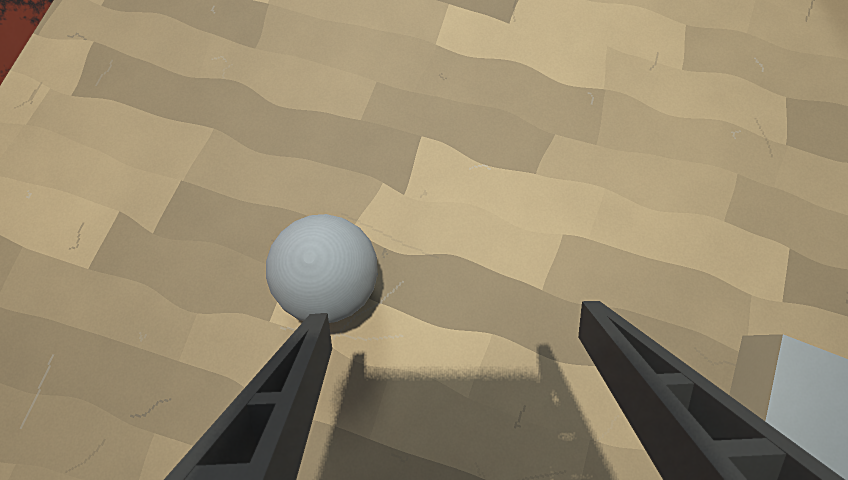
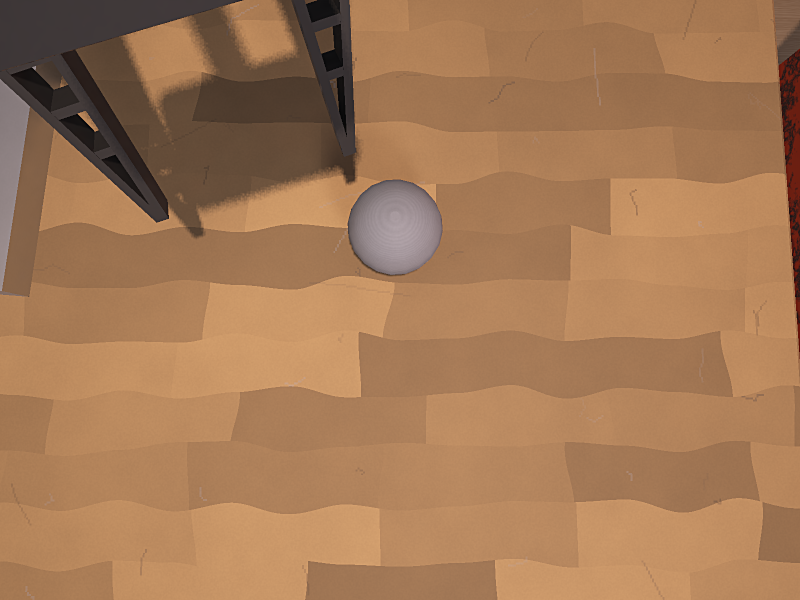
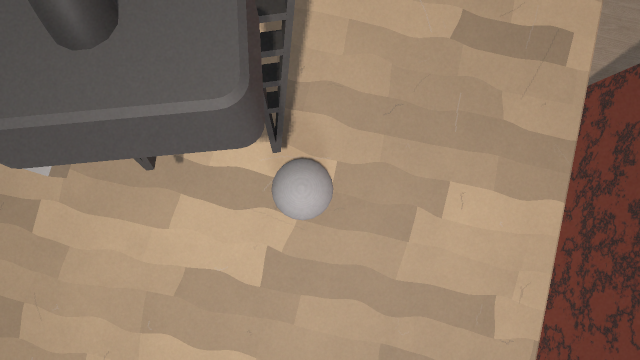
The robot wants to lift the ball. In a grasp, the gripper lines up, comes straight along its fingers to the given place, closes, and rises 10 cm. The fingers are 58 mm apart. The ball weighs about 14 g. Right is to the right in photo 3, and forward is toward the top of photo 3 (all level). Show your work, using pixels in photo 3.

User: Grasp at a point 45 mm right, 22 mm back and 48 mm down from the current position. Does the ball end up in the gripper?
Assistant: Open fingertips: (260, 206) and (355, 192)
Their height above the table: 8 mm
Way in: clear.
The fingers overlap it by 29 mm from their tips.
Width at the pads: 35 mm
Once gripped, the pads press on it head-on.
Weight: about 14 g
Center of mass: (302, 189)
The pads can hold that.
Answer: Yes.
